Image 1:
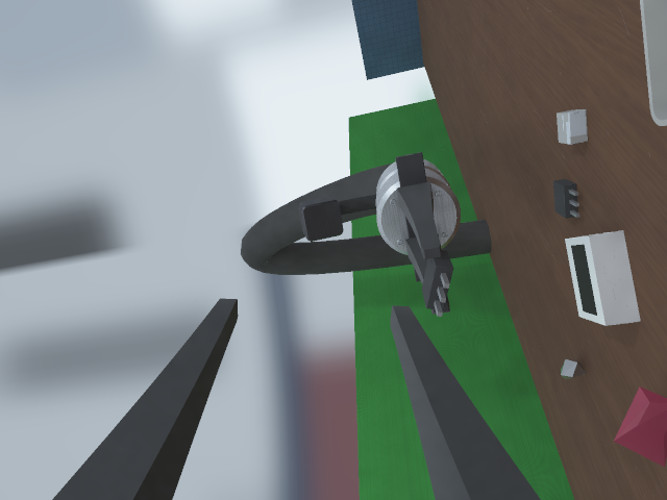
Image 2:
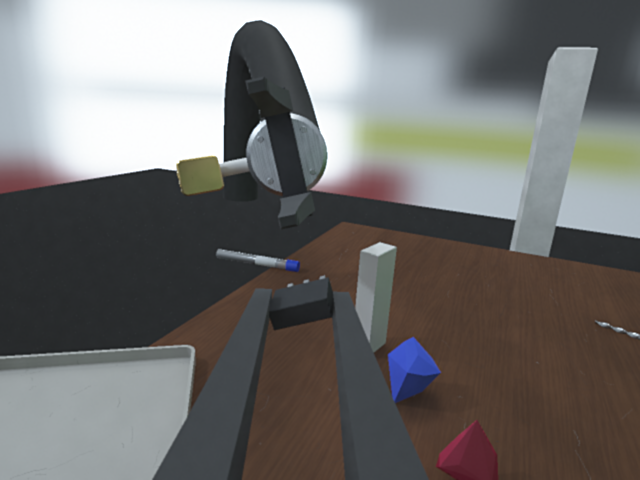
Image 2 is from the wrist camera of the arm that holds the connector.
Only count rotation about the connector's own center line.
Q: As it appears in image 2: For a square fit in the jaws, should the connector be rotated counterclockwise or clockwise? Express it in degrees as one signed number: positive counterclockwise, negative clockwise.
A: -19
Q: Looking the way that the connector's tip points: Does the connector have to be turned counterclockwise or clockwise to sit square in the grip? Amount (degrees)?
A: Clockwise, 19°
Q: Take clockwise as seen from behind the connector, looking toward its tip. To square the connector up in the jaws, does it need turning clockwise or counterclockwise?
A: Clockwise
